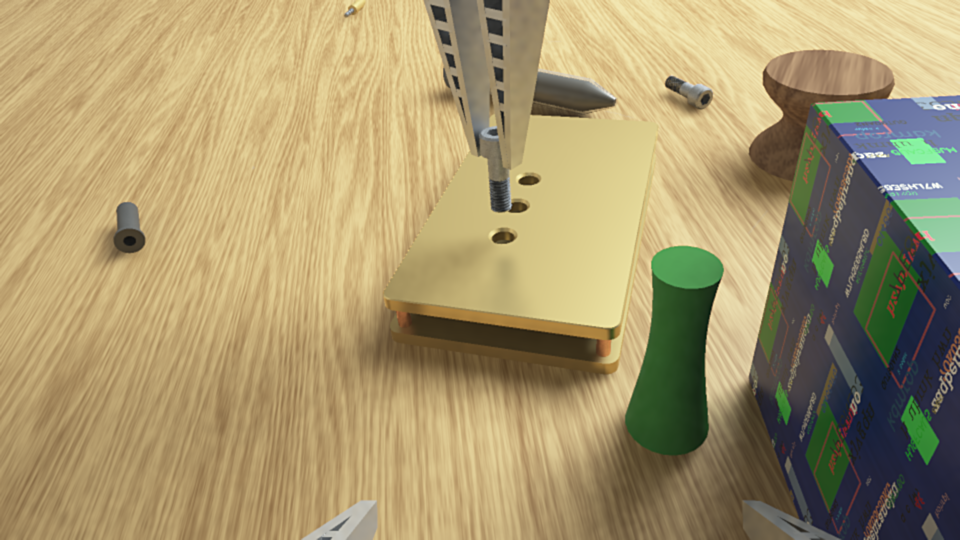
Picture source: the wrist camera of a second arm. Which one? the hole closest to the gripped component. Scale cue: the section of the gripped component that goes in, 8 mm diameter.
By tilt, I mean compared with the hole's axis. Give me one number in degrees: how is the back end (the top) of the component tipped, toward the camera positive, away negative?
-3°
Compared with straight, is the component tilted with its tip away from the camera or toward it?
It's tilted with its tip toward the camera.
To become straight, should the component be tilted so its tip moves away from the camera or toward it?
It should be tilted so its tip moves away from the camera.
